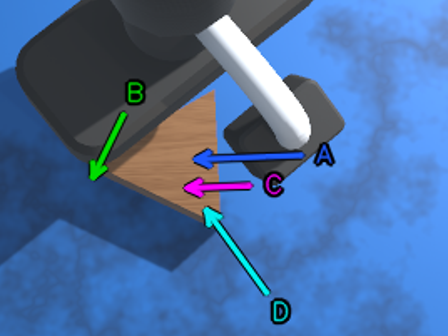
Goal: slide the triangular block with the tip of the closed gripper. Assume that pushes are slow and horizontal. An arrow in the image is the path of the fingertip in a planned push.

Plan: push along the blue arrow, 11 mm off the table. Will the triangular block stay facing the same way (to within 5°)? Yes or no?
Yes
